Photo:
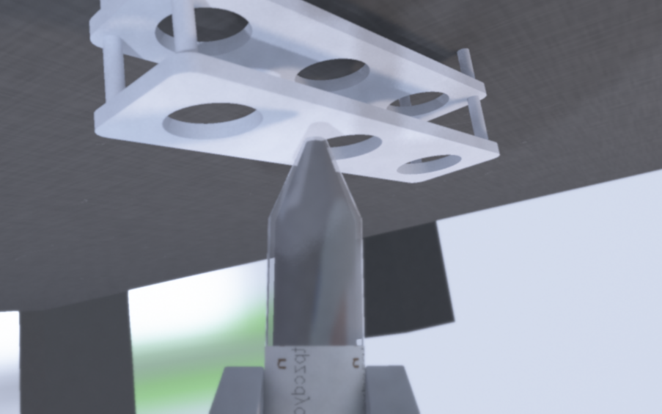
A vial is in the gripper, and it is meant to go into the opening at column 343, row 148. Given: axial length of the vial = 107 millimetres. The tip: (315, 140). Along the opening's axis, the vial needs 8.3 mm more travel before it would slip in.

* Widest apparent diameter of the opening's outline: 78 px
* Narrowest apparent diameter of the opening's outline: 23 px
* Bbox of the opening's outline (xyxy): [304, 134, 382, 160]
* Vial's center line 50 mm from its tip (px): (314, 333)
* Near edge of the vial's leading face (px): (314, 136)
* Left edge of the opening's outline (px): (304, 154)
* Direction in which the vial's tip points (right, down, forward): [-0.01, -0.97, 0.26]
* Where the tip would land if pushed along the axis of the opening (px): (311, 111)
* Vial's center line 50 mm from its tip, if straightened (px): (342, 330)
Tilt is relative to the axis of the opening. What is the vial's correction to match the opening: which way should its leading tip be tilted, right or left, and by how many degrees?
Left, 8 degrees
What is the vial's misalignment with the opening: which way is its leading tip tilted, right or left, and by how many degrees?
Right, 8 degrees
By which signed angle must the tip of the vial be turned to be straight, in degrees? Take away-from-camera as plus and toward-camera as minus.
-2°
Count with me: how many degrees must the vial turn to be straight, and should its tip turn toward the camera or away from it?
2 degrees, toward the camera.
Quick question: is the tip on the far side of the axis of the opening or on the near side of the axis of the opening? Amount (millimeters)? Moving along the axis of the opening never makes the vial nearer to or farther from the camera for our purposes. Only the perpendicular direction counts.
Near side, 37.8 mm
